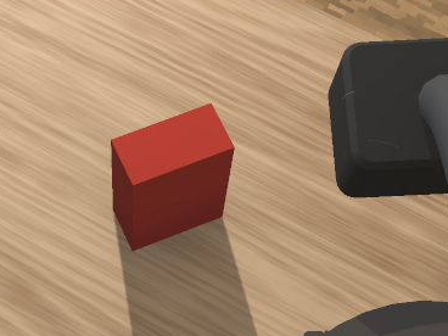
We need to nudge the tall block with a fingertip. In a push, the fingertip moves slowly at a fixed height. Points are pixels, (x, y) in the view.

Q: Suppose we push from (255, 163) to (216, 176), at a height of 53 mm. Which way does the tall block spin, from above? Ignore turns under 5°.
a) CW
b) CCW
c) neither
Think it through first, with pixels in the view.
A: In the view, it goes mostly left.
The center of mass is at (169, 180). Projected to the push's height, it's at (170, 170).
The push's line passes below the center of mass.
Pushing left, below the center of mass, turns it clockwise.
Answer: a
